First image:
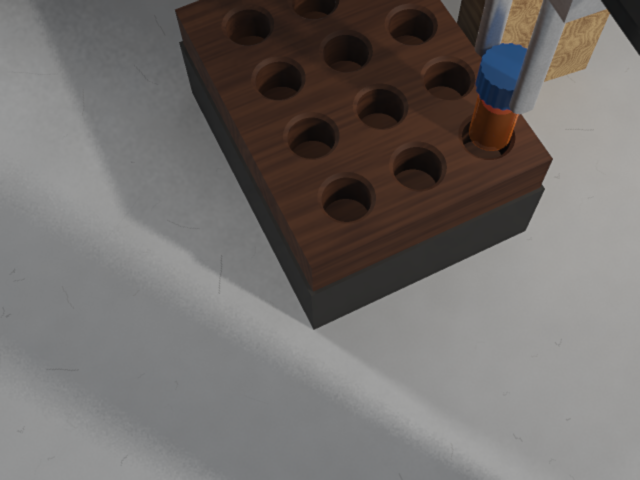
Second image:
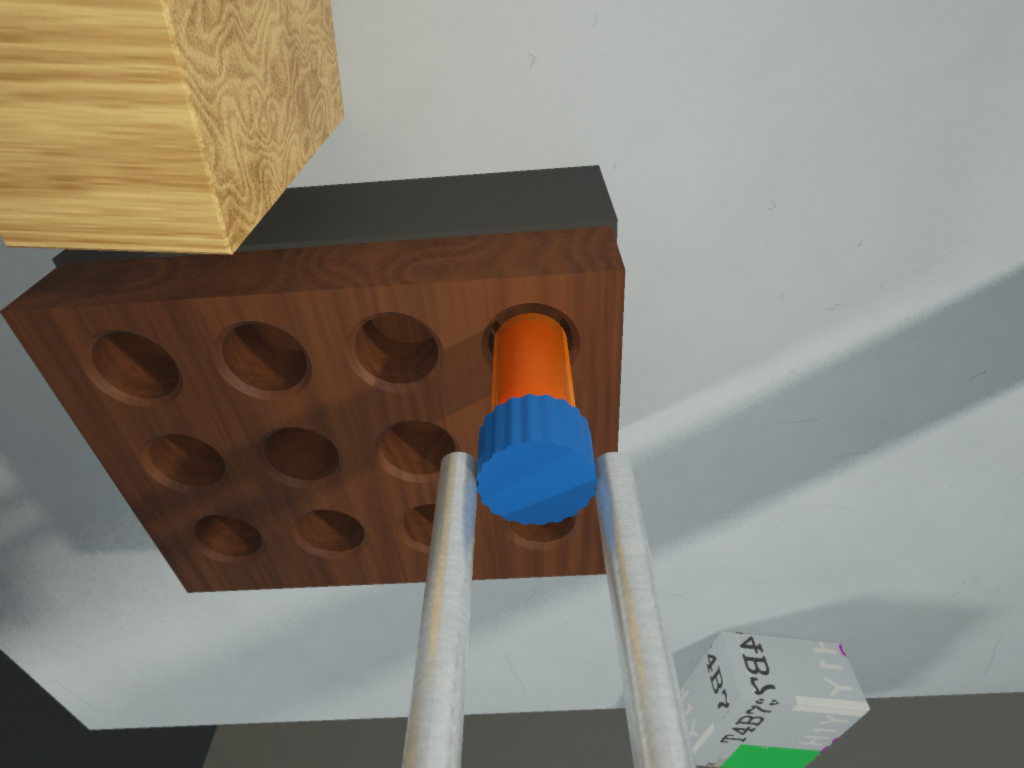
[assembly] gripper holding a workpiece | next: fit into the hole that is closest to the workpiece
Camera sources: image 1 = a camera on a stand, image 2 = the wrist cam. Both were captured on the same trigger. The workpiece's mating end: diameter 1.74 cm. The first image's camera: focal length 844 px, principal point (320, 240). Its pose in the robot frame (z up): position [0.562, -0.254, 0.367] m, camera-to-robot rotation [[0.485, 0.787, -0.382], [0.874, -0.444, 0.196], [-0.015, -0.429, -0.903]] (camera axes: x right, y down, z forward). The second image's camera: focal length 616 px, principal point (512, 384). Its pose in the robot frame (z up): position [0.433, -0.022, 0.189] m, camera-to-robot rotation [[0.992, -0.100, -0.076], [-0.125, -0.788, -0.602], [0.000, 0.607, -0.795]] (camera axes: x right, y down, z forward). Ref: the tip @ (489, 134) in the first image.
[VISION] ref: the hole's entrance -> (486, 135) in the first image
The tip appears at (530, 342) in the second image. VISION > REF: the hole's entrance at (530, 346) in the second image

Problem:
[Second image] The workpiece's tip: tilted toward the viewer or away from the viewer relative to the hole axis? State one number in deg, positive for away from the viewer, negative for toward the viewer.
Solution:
0
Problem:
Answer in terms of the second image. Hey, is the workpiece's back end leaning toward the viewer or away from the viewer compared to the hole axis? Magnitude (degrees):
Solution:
0°
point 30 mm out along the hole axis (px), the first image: (499, 93)
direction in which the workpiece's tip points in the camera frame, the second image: [0.00, -0.61, 0.79]
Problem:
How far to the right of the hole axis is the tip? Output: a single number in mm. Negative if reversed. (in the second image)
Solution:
0.0
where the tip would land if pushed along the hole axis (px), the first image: (489, 134)
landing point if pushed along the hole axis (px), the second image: (530, 342)
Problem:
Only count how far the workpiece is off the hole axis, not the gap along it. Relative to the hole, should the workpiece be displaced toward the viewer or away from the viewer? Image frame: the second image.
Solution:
Away from the viewer
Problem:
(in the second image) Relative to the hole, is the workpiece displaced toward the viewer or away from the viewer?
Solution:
Toward the viewer
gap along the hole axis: 0.2 mm
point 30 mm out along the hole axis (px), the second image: (534, 429)
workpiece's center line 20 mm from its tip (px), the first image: (497, 107)
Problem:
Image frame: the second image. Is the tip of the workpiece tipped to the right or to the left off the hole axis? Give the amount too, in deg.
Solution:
0°
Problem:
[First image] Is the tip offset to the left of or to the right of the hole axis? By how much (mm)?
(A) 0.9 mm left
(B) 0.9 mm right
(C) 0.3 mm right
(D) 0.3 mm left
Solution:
B
